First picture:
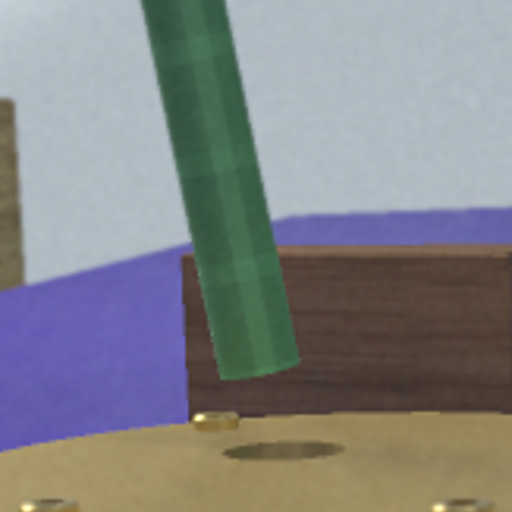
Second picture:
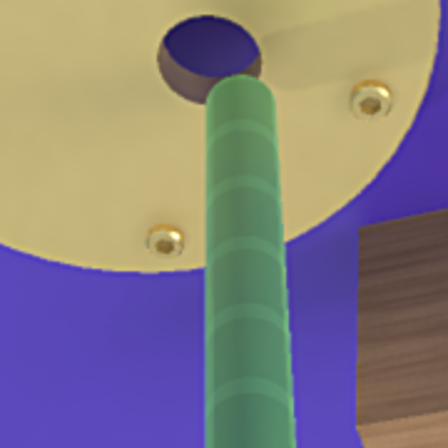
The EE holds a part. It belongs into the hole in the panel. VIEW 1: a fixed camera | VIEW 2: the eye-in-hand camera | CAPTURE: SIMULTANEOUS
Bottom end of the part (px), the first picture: (260, 370)
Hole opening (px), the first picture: (283, 450)
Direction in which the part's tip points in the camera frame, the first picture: [0.21, 0.96, 0.17]
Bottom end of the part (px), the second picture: (240, 108)
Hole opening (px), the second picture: (209, 61)
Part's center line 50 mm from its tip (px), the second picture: (247, 330)
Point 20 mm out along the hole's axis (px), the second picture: (200, 155)
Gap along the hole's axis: 9.5 mm
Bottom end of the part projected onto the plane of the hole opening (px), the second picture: (244, 65)
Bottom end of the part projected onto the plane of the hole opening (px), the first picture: (263, 446)
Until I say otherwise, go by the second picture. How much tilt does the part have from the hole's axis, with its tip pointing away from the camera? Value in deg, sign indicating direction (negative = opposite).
9
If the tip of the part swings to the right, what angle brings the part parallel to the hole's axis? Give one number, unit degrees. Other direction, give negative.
3
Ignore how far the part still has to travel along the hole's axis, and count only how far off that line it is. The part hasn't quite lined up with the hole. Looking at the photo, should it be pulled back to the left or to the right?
It should be pulled back to the left.
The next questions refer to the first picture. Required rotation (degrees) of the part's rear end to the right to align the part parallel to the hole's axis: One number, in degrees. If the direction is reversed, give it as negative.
9
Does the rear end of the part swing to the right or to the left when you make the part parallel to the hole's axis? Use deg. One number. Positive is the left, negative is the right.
-9
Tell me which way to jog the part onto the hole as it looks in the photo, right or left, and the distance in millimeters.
Right, 2.5 millimeters
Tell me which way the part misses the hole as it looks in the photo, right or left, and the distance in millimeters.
Left, 2.5 millimeters
